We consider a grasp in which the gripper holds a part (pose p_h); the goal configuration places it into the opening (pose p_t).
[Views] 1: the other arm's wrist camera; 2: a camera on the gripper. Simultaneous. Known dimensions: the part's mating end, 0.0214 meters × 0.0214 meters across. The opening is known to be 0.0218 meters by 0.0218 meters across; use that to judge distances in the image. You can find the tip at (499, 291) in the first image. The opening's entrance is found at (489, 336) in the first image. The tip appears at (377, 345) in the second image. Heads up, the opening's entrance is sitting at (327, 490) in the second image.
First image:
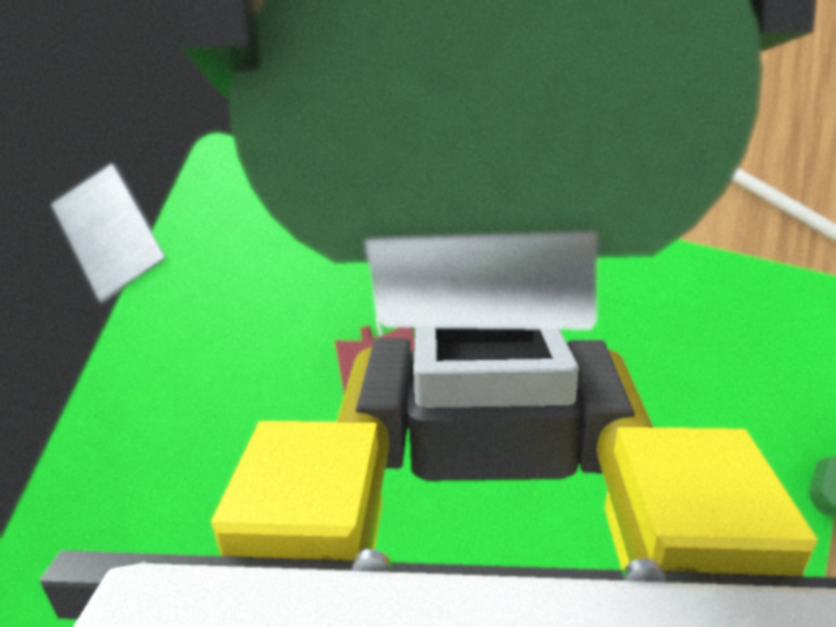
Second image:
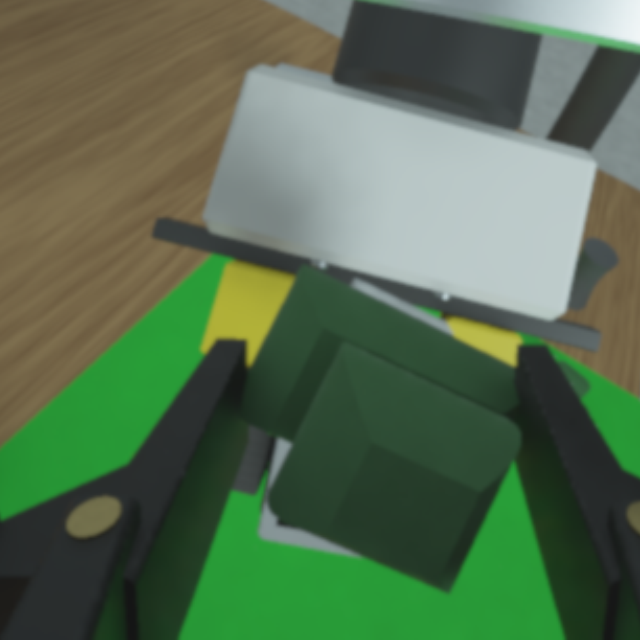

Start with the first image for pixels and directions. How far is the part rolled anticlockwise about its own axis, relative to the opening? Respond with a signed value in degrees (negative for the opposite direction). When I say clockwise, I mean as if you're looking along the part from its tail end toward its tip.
-15

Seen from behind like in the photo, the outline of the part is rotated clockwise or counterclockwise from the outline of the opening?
clockwise

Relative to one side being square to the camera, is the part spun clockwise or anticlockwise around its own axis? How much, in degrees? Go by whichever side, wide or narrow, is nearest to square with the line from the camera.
10 deg clockwise

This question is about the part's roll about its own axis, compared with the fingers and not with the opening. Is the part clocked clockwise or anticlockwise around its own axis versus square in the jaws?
clockwise

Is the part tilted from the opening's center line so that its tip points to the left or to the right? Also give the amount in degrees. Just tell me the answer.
5 deg right

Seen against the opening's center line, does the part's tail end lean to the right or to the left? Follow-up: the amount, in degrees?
5 deg left

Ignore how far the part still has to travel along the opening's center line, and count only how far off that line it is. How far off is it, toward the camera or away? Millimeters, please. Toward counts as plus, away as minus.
+46.1 mm

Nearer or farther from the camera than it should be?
nearer
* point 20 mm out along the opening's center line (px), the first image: (490, 240)
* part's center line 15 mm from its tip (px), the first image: (490, 155)
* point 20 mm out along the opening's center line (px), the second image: (317, 545)
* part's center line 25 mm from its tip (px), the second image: (385, 399)
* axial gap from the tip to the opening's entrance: 26.2 mm
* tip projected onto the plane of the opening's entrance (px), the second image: (379, 310)
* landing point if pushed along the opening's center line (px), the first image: (495, 481)

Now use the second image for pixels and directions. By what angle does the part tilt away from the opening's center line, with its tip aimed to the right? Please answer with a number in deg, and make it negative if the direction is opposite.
-5

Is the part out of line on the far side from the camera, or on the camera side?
On the camera side, 45.7 mm.
